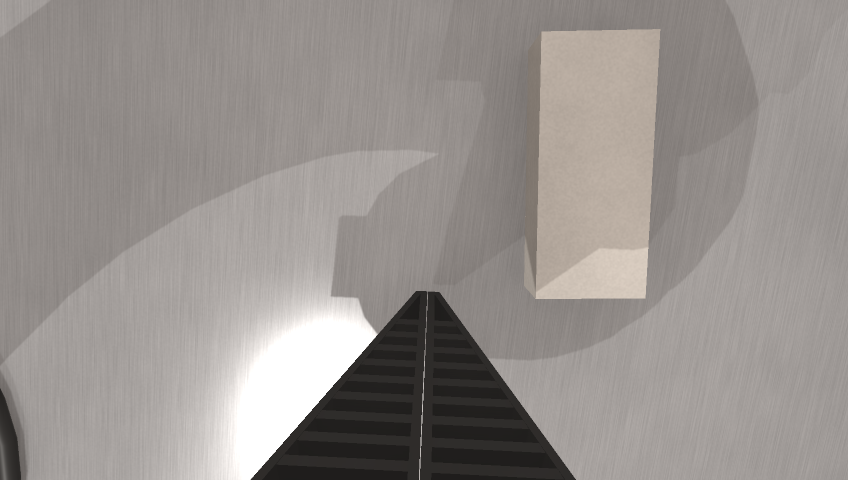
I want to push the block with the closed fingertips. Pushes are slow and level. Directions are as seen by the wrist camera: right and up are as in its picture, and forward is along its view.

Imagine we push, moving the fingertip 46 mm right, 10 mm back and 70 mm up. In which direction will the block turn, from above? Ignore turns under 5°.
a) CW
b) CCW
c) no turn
a
